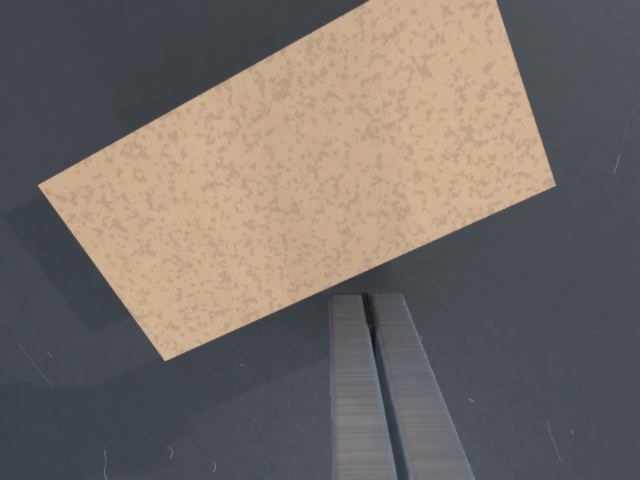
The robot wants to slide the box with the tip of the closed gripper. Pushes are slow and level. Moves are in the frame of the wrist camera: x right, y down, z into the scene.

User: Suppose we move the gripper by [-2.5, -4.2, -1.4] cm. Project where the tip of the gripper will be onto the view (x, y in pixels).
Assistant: [275, 169]

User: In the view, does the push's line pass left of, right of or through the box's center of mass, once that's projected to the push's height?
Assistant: Left of it

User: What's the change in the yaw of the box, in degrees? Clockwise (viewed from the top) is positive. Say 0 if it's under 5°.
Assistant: 27
